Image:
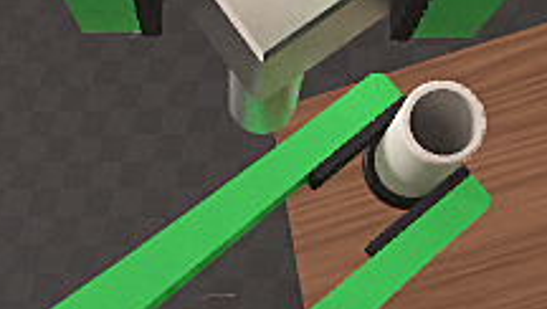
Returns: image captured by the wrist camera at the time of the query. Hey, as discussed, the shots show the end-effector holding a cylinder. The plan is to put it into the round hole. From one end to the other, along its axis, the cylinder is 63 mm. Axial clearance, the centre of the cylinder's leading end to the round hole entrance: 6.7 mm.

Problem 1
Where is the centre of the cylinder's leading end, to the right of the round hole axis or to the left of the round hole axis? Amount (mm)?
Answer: 24.4 mm left
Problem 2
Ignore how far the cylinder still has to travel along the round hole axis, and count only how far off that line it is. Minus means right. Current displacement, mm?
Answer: 24.4 mm
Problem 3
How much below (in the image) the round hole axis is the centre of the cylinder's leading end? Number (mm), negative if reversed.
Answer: -1.2
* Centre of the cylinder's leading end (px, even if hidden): (261, 102)
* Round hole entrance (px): (443, 122)
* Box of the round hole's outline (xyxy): [409, 88, 477, 155]
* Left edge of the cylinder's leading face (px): (235, 102)
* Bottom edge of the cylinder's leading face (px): (261, 128)
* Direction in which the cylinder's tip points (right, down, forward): [0.00, 0.14, 0.99]
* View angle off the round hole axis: 15 degrees
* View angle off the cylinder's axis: 13 degrees
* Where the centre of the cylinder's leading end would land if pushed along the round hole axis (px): (260, 113)
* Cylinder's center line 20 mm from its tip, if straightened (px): (266, 64)
